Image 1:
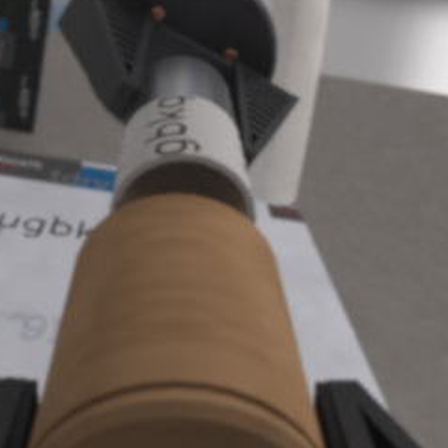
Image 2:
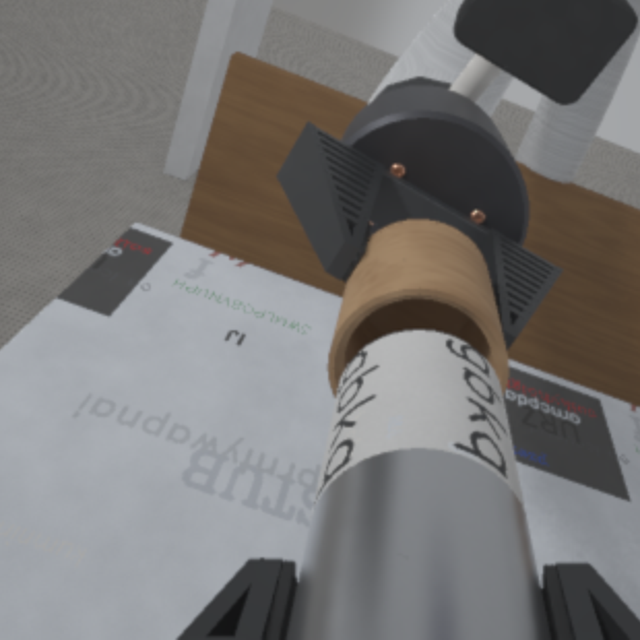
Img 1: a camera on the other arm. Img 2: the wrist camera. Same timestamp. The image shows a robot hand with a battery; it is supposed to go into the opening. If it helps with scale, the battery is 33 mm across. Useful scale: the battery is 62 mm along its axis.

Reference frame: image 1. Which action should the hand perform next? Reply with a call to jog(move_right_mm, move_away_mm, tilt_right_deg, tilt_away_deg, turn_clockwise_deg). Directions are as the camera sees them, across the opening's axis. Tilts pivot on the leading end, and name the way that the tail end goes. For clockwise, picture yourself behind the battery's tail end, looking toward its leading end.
jog(-1.6, 3.3, 0, 0, 0)
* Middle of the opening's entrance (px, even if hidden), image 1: (175, 285)
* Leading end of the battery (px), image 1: (182, 220)
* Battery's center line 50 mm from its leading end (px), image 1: (180, 118)
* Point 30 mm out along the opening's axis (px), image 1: (175, 195)
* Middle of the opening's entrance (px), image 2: (418, 371)
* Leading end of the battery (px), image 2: (419, 403)
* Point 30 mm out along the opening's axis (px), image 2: (417, 474)
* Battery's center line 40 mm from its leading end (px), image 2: (418, 600)
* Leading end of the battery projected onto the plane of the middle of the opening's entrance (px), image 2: (419, 356)
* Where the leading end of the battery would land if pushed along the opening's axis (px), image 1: (183, 271)
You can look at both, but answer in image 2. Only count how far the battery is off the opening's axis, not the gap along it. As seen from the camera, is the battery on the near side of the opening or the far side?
near
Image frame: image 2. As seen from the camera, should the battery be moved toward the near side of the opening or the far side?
far
